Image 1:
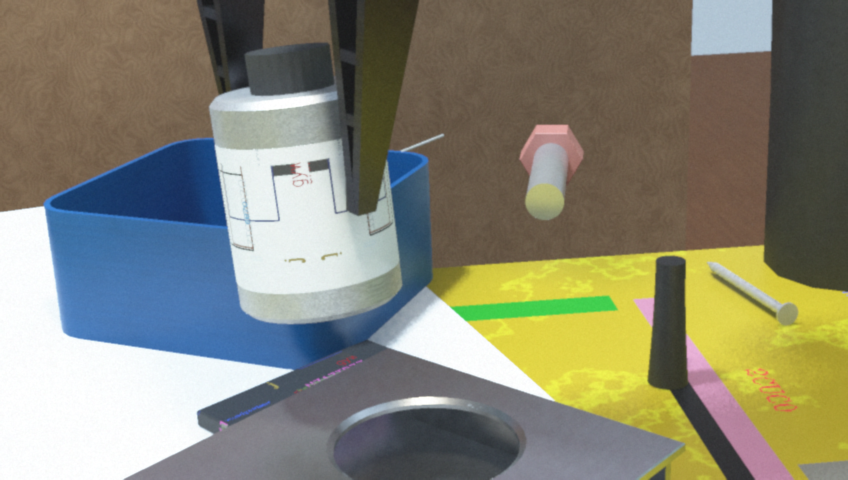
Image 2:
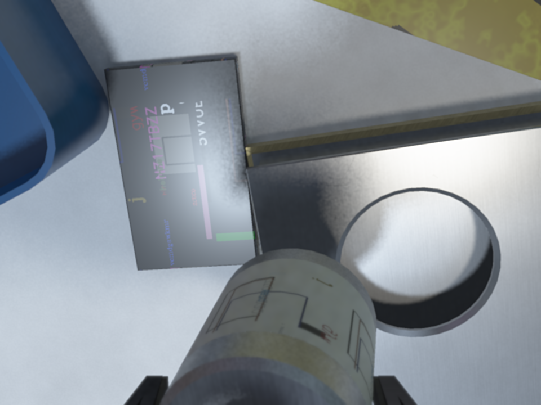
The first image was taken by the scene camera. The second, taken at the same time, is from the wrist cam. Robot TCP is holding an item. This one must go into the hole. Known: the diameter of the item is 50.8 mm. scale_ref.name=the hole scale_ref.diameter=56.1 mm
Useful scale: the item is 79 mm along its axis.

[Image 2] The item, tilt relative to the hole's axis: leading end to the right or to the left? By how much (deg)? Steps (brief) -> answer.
Leading end at (297, 318)
30 mm back along its center line: (281, 370)
If it were straight, that would be at (293, 370)
The difference has a component of 11.8 px to the left
At about 3.54 px/mm, that's 11.8 / 3.54 = 3.3 mm
Its tail end leans asin(3.3 / 30) = 6° that way, so its leading end points to the right
=> Right, 6°
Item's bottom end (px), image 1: (322, 299)
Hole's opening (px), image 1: (426, 441)
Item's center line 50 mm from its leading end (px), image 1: (300, 142)
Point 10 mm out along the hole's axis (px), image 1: (425, 411)
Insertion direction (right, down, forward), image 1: [0.04, 0.94, 0.33]
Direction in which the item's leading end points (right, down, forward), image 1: [0.11, 0.96, 0.25]
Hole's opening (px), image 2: (417, 265)
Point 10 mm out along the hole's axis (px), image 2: (421, 276)
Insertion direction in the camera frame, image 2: [0.07, -0.31, 0.95]
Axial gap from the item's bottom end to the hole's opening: 35.2 mm
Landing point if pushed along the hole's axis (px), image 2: (299, 273)
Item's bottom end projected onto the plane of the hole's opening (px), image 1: (329, 400)
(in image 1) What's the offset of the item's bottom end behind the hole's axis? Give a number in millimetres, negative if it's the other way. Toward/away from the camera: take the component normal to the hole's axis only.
31.9
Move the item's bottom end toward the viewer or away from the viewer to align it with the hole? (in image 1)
Toward
